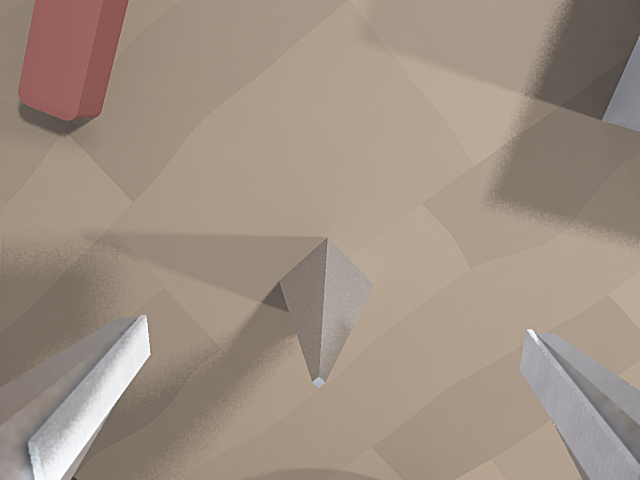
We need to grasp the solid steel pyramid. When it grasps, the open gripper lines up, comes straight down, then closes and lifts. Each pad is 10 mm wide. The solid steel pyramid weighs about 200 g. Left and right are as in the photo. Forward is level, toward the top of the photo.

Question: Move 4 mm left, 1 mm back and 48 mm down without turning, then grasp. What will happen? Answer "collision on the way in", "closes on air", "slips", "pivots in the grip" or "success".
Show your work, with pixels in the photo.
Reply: Open fingertips: (196, 263) and (453, 272)
Their height above the table: 58 mm
Way in: clear.
Between the pads: nothing. They close 17 mm to the side of it.
Answer: closes on air
